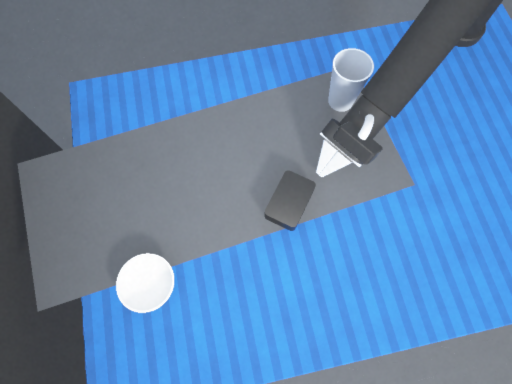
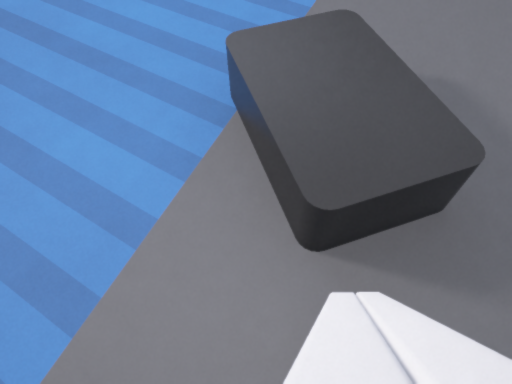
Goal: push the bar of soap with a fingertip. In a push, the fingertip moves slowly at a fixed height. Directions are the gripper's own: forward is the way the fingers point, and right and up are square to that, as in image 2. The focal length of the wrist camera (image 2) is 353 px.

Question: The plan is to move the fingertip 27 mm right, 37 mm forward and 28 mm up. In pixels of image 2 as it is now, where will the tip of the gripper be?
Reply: (410, 174)

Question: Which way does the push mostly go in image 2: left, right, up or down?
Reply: up

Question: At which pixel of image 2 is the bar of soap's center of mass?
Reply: (331, 115)

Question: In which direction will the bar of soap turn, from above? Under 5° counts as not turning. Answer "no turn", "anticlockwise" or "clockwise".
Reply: anticlockwise

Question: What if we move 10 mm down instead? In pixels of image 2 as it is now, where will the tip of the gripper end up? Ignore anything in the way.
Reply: (350, 342)

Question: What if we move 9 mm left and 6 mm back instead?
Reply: (322, 328)

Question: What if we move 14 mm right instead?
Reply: (404, 311)
